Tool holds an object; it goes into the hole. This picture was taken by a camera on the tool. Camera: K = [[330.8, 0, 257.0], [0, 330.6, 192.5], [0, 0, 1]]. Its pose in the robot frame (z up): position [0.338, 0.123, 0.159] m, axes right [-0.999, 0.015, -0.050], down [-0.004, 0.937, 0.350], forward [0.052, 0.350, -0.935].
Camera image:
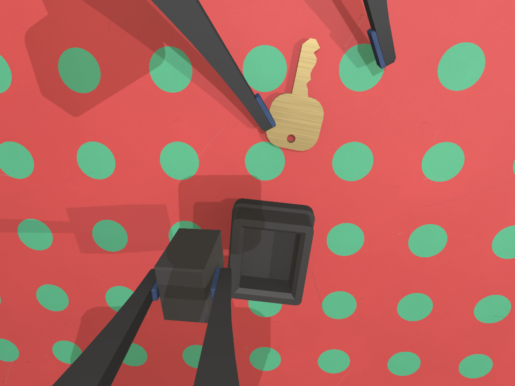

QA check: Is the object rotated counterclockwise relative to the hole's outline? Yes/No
Yes
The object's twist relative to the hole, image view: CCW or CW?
CCW
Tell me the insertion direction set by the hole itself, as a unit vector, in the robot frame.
[0.00, 0.00, -1.00]
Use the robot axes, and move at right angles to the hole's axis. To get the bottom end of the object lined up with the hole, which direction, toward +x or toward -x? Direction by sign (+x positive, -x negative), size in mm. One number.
-30.2
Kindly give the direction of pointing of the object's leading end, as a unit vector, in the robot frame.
[-0.07, -0.08, -0.99]
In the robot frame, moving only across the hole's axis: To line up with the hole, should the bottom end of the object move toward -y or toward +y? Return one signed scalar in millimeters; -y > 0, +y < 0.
-9.7
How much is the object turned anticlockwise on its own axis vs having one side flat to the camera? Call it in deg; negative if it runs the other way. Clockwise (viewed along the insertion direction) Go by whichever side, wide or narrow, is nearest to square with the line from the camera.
26
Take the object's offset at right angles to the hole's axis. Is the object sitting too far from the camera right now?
No
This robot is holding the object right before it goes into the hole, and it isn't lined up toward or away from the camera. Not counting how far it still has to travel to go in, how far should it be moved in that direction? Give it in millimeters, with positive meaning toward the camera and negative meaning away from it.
-3.2 mm
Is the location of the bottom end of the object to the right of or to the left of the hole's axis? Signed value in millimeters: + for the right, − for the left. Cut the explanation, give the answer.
-31.6
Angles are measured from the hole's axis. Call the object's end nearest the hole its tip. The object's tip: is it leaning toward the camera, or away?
toward
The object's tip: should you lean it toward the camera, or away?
away
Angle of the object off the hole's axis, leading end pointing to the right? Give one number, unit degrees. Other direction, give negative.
3
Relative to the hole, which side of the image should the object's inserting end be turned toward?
Left
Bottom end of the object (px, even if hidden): (202, 252)
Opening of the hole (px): (268, 264)
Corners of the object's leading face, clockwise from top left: (181, 228), (219, 230), (223, 275), (187, 273)
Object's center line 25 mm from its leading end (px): (185, 289)
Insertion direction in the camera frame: [0.05, -0.35, 0.94]
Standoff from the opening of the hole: 6.4 mm
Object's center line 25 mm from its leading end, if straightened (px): (189, 285)
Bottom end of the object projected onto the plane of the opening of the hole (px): (205, 245)
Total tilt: 6°
